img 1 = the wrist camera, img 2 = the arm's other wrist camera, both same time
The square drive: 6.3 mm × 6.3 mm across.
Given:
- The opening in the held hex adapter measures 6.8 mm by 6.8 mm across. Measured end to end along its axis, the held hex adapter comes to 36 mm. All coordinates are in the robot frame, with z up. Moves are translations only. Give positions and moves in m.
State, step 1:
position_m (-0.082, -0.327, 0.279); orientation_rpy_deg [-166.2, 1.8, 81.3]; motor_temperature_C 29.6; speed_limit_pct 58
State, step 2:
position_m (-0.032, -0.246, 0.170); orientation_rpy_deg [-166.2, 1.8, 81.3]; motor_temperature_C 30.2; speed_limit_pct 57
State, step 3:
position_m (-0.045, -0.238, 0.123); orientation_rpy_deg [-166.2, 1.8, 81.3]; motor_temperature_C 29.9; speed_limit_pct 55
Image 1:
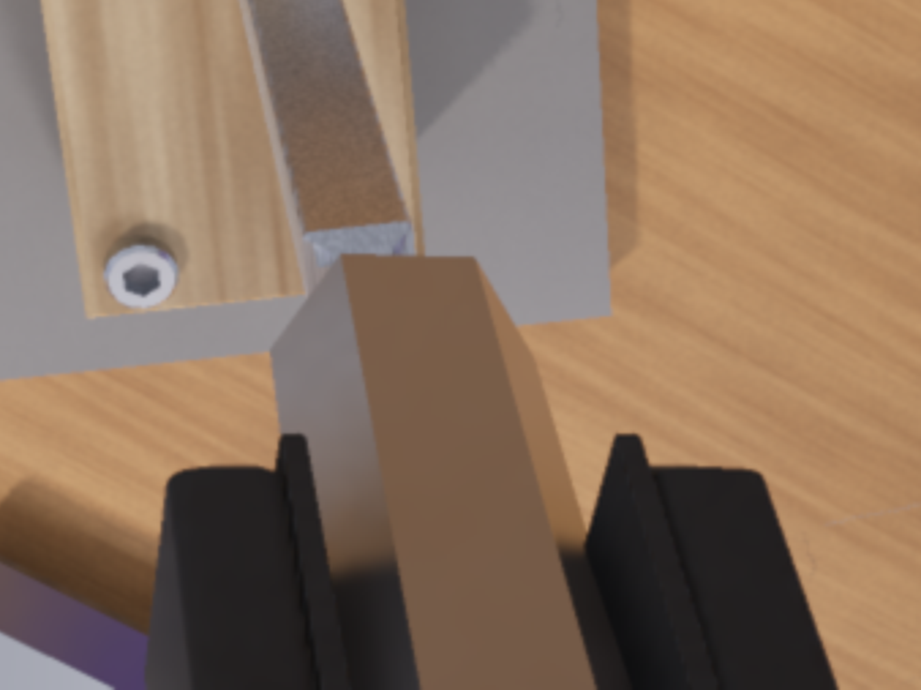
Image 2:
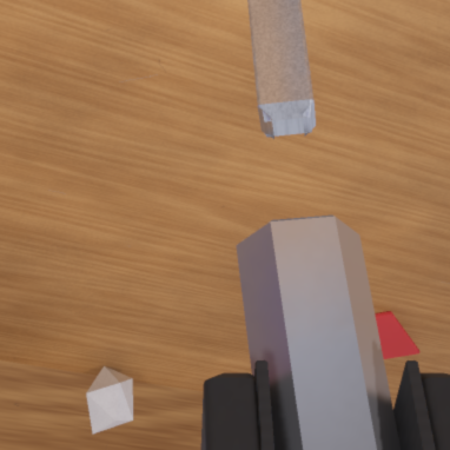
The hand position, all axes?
(-0.045, -0.238, 0.123)
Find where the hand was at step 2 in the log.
(-0.032, -0.246, 0.170)
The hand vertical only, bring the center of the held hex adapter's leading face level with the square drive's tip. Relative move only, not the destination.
(0.000, 0.000, -0.012)
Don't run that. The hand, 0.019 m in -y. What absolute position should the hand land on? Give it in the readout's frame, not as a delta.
(-0.045, -0.257, 0.123)
